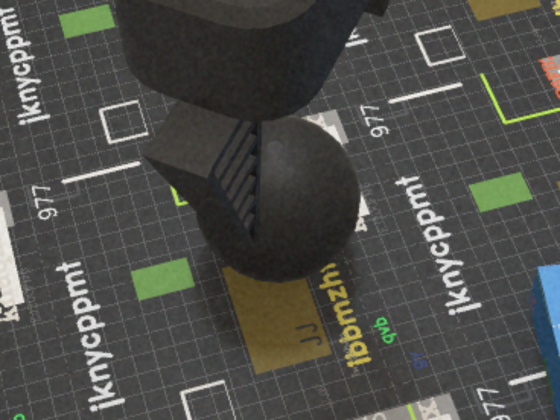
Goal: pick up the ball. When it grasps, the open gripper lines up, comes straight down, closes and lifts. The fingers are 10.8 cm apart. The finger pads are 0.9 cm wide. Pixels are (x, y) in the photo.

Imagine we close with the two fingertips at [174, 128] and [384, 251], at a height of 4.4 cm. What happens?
It's held firmly, and lifts cleanly.
